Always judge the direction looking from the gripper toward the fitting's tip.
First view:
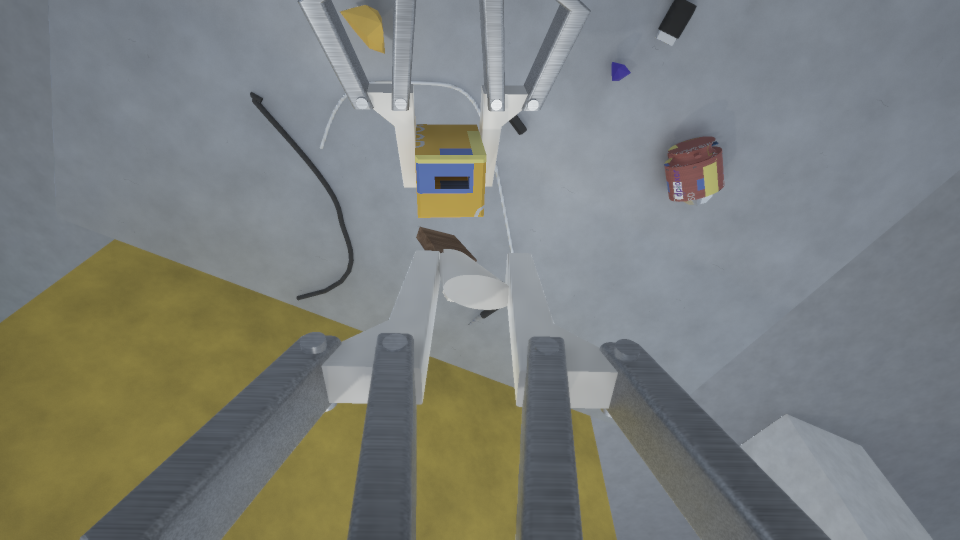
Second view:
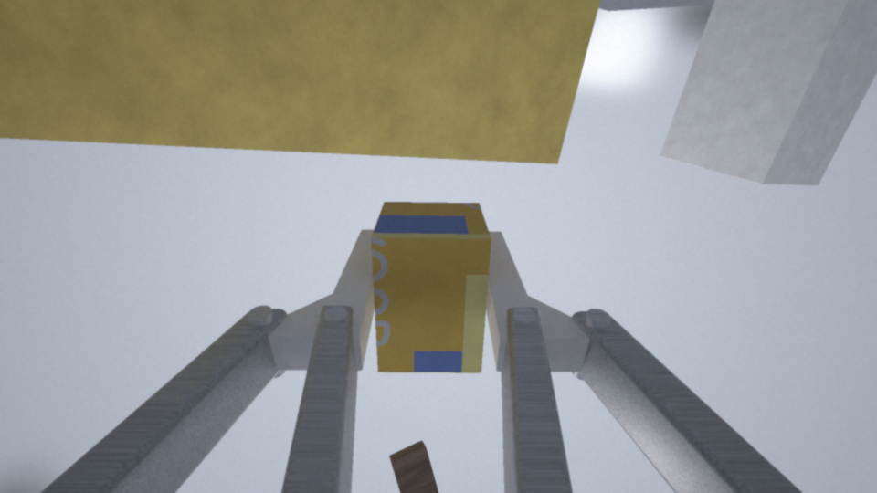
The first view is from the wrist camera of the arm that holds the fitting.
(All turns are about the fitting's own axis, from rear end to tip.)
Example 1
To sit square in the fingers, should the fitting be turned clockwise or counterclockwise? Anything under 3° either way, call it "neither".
Counterclockwise
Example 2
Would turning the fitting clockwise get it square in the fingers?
No
